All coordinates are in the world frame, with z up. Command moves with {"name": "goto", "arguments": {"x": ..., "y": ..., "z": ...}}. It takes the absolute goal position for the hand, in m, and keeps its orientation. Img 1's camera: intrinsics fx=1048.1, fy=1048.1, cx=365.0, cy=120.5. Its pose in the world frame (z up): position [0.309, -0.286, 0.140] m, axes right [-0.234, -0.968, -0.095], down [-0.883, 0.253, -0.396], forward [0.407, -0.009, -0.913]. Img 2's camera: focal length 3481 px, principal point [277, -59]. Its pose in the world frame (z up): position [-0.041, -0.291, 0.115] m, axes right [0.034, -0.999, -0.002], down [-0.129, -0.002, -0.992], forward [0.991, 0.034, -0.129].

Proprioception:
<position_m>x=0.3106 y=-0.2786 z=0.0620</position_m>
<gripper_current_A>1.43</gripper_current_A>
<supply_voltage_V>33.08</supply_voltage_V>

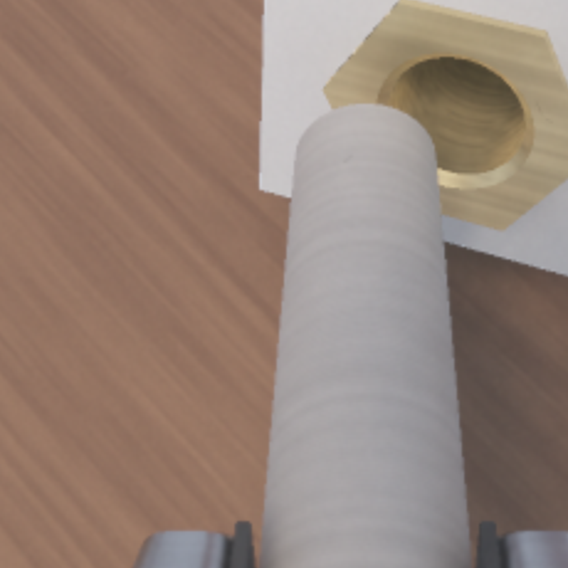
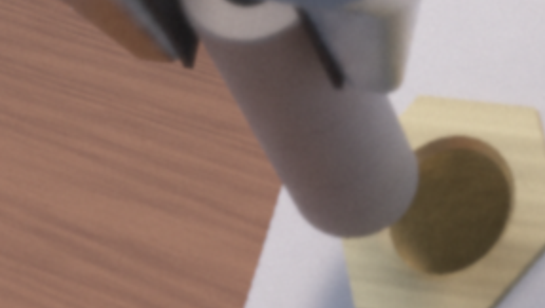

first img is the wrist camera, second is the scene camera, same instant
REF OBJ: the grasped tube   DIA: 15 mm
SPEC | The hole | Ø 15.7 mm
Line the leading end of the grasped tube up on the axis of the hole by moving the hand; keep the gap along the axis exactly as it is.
{"name": "goto", "arguments": {"x": 0.3072, "y": -0.2849, "z": 0.0626}}

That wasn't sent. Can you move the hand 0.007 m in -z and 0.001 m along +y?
{"name": "goto", "arguments": {"x": 0.3106, "y": -0.2776, "z": 0.0550}}
